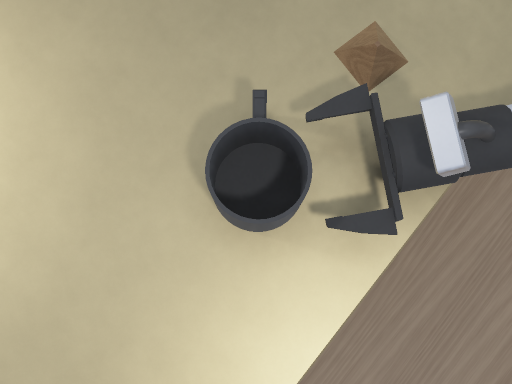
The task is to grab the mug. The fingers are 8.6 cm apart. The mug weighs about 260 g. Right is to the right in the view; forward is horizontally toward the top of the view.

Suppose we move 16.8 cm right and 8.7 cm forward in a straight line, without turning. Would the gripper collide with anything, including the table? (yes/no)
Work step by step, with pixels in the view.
Path of the gripper's tip: [315, 170] to [505, 72]
Height above the table: 6.1 cm to 6.1 cm
Nothing is in the way.
Answer: no
